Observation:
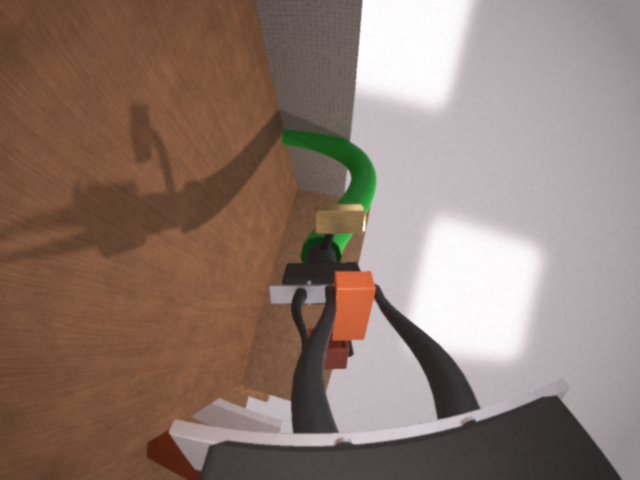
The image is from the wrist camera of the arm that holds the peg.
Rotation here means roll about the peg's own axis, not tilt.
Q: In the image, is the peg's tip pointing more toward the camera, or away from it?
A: Away
